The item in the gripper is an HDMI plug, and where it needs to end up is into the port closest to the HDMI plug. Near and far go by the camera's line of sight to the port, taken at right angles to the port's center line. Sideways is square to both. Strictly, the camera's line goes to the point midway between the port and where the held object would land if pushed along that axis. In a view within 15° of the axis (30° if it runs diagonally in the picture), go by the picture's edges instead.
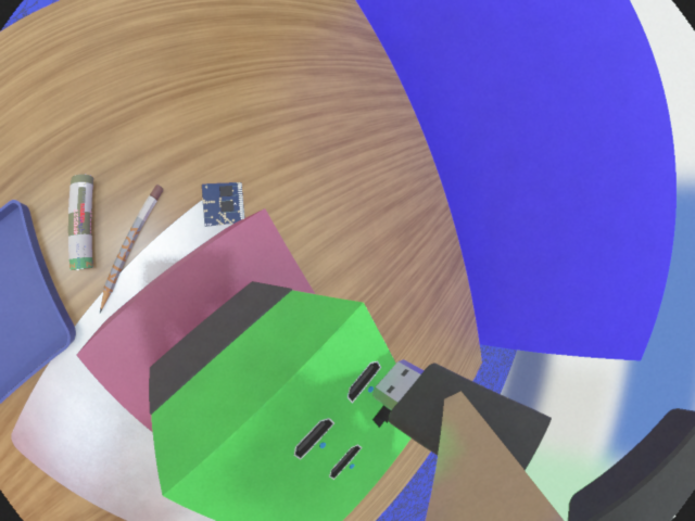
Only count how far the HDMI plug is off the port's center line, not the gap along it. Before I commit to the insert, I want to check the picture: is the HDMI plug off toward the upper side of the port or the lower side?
It's off toward the upper side in the picture.
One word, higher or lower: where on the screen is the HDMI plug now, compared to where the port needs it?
higher
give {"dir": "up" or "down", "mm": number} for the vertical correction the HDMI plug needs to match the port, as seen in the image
{"dir": "down", "mm": 3.5}
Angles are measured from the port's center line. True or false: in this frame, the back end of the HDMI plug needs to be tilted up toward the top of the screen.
True
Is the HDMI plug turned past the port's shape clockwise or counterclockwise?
counterclockwise
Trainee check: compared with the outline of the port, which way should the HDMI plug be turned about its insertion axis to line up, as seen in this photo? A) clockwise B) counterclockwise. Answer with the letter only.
A
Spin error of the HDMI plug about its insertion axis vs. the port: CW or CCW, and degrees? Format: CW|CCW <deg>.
CCW 3
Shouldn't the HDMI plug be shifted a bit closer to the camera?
Yes
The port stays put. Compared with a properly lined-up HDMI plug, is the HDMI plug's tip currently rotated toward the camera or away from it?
The tip is rotated 8° toward the camera.
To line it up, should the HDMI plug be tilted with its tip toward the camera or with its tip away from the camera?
Tilt it 8° with its tip away from the camera.
